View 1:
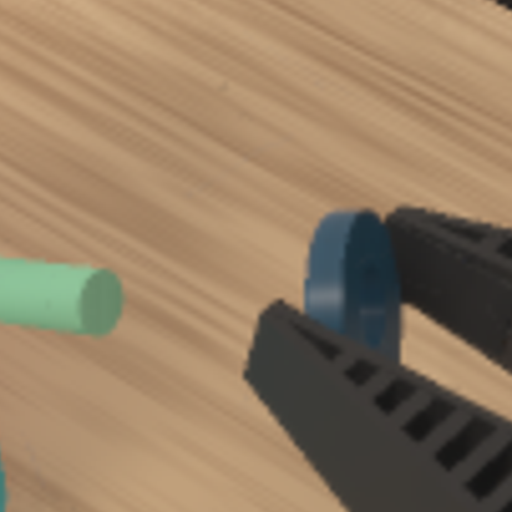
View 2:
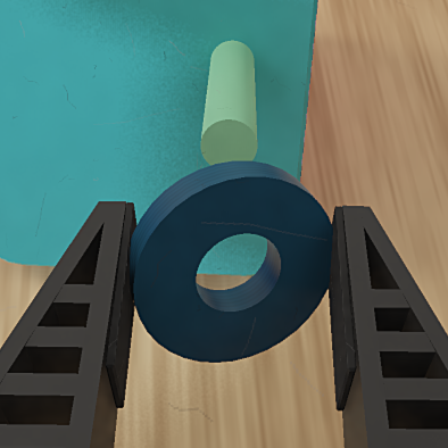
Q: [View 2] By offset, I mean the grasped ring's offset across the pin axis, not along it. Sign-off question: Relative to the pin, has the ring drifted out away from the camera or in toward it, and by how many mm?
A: In toward the camera, 3.4 mm
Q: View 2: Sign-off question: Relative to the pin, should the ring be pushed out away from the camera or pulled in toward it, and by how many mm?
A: Out away from the camera, 3.4 mm
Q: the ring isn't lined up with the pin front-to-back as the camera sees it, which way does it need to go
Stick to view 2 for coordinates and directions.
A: back, away from the camera
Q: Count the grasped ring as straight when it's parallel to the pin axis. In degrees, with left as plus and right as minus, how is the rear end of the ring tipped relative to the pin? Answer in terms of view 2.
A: -19°
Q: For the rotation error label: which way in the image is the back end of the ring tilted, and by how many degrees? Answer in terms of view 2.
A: Right, 19°
